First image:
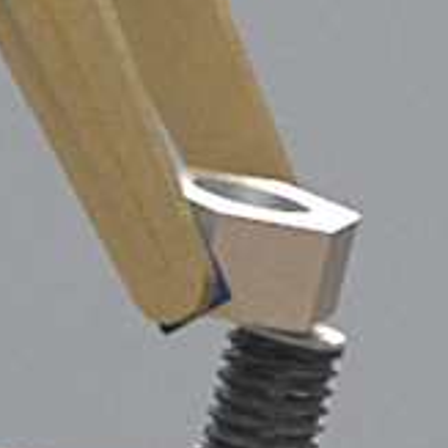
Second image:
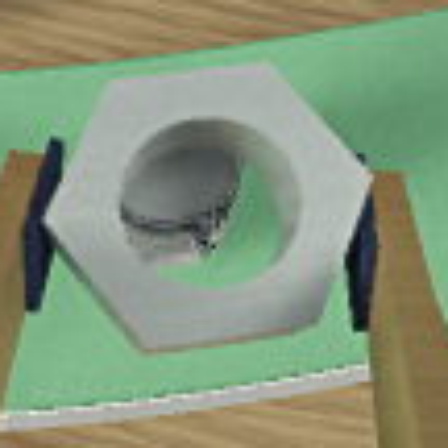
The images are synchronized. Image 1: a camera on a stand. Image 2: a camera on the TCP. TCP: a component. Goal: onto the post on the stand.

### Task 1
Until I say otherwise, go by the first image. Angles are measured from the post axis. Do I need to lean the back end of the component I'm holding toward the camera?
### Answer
No.

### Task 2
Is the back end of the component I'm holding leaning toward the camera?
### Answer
Yes.

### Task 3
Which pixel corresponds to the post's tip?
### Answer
(289, 325)

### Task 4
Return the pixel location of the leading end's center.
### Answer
(228, 296)

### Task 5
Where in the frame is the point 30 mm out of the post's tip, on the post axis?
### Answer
(335, 147)

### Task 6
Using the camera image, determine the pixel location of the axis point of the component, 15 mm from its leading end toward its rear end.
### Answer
(249, 208)

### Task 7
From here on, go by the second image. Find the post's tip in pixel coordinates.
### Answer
(166, 152)

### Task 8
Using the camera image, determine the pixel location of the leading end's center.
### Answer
(198, 225)

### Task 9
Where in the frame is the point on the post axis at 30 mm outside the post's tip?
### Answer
(163, 96)

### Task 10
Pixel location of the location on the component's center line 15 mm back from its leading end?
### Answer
(209, 204)

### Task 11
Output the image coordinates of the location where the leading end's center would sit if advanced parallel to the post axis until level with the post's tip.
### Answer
(198, 227)

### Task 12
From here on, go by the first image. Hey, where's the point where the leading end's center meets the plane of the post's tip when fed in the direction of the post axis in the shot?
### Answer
(225, 309)
